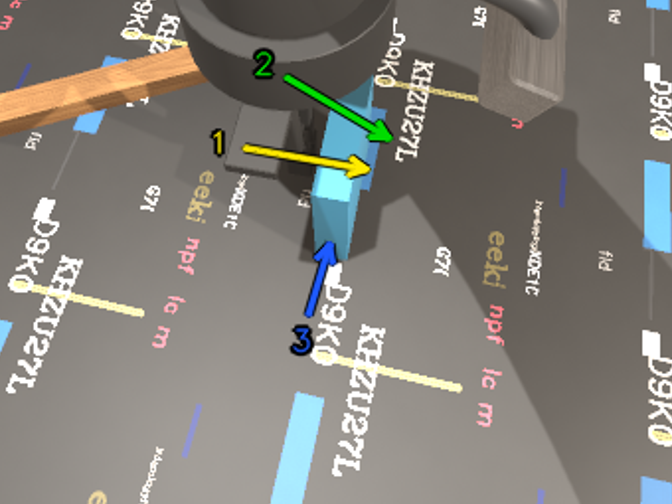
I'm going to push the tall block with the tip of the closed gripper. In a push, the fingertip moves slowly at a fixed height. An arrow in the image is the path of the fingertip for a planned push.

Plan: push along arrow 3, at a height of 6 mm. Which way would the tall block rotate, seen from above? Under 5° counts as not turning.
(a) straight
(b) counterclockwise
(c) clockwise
a
